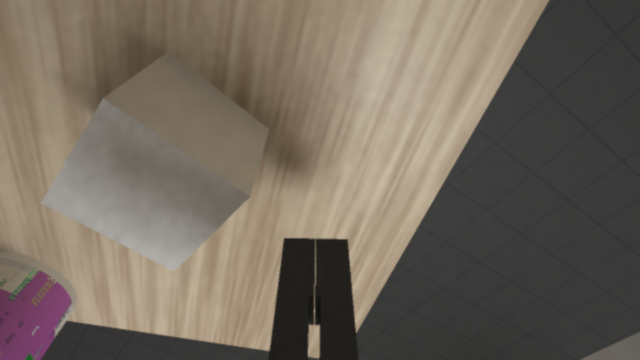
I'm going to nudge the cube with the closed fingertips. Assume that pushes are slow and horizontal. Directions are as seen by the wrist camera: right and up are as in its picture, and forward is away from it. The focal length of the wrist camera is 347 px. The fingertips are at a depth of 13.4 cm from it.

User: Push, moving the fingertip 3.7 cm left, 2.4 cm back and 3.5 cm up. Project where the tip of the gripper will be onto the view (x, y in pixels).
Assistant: (197, 158)

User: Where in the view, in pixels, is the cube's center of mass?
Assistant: (171, 160)

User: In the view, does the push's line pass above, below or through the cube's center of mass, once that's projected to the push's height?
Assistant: Above it

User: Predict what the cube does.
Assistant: It slides, and turns counterclockwise by about 40° (seen from above).

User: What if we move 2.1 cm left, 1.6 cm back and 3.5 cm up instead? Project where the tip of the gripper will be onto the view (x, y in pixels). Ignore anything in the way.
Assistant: (254, 161)

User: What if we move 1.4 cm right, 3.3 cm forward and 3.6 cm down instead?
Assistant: (345, 313)

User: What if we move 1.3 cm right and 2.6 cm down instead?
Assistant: (348, 320)

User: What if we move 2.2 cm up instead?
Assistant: (314, 196)

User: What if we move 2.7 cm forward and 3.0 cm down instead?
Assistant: (316, 304)
